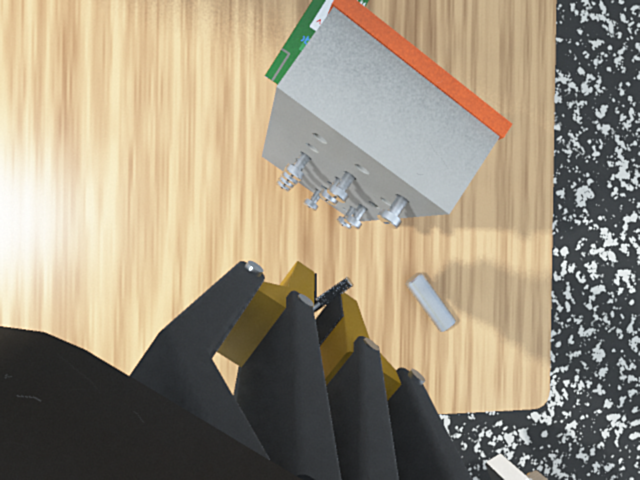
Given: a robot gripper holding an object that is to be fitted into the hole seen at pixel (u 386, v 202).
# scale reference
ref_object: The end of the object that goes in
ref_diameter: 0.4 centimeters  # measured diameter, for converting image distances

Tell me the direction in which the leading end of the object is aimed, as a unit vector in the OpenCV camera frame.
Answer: [0.78, -0.58, -0.23]
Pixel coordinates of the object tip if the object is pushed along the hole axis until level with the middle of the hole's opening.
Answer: [399, 206]
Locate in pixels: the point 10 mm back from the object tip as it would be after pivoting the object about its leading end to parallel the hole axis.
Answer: [333, 306]
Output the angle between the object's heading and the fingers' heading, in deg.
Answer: 95.1
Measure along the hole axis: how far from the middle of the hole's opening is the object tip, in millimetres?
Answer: 30.1 mm
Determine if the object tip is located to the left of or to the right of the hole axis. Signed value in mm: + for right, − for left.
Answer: 4.5
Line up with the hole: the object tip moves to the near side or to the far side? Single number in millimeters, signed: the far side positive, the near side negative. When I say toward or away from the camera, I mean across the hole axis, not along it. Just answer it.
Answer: 5.4
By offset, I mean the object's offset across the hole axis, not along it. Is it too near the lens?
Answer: Yes
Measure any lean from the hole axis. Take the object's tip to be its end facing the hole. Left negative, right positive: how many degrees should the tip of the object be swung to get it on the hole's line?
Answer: -20.6°
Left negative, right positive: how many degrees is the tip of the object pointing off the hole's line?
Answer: 20.6°
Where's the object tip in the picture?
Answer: [350, 281]
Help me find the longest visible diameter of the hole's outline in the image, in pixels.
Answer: 13
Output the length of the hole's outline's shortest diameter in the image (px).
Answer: 3
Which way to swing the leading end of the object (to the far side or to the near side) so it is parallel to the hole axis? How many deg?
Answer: 16.8° to the far side
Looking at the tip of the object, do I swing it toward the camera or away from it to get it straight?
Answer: Away
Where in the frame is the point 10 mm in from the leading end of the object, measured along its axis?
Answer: [326, 297]
